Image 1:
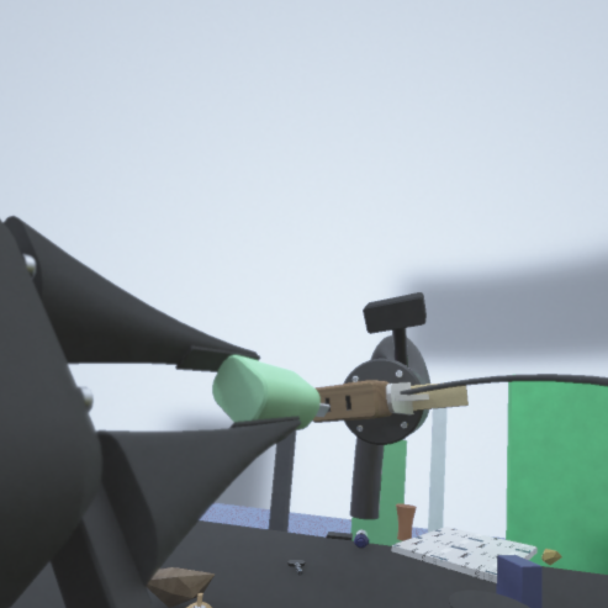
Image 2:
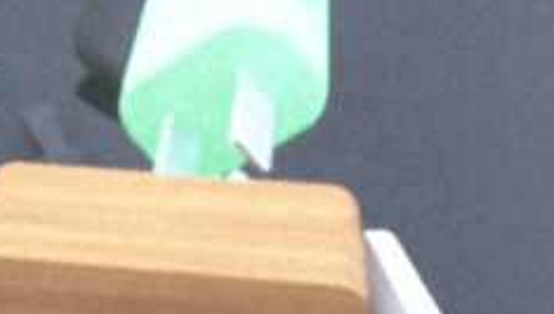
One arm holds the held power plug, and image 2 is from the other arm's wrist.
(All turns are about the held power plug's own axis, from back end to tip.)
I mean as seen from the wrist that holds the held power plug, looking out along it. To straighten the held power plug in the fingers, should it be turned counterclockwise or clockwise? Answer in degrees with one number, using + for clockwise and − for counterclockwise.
17.6

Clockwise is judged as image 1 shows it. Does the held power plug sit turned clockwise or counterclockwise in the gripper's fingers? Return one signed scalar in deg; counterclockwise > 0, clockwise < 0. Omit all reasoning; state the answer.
17.6

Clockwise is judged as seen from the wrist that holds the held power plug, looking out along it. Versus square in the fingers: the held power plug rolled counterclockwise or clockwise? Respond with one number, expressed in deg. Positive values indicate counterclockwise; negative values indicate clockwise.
17.6

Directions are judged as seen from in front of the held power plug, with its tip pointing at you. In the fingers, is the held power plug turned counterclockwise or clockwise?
Clockwise
